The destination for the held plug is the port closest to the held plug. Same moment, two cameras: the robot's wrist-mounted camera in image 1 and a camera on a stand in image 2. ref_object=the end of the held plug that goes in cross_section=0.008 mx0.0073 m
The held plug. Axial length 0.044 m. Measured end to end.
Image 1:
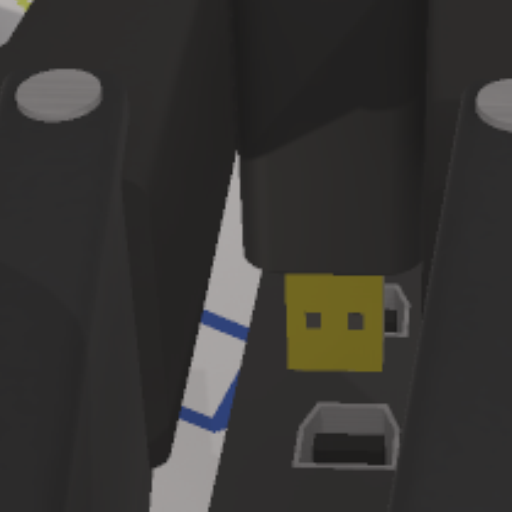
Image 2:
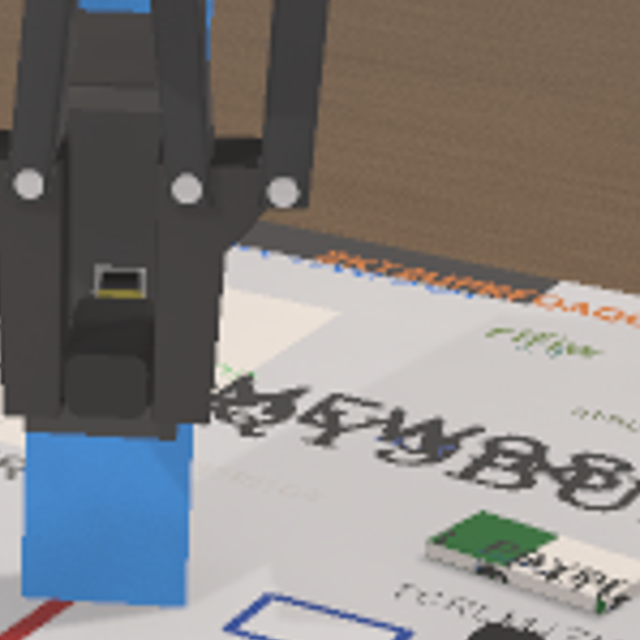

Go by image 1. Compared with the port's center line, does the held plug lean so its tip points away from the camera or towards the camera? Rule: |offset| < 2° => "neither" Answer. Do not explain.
Away

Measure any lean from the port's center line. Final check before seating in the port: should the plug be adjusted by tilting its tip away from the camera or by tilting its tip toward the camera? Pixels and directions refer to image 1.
It should be adjusted by tilting its tip 3° toward the camera.

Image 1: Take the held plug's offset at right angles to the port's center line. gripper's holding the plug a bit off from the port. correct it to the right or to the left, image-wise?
to the right

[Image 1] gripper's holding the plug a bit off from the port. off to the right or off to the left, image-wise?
to the left

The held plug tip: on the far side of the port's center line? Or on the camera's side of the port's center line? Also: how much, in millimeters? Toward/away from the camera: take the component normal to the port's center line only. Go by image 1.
Far side, 0.2 mm

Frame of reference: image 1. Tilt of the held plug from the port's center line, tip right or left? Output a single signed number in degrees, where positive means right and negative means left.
-1
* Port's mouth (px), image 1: [348, 435]
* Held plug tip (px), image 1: [338, 343]
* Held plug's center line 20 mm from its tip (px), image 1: [335, 153]
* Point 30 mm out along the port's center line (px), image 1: [338, 148]
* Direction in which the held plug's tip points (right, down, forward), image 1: [-0.02, 0.86, 0.50]
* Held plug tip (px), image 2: [121, 310]
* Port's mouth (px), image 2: [119, 290]
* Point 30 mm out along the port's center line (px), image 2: [113, 349]
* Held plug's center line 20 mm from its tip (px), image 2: [114, 343]
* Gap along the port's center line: 10.2 mm
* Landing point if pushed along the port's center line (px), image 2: [123, 291]
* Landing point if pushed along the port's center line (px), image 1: [341, 434]
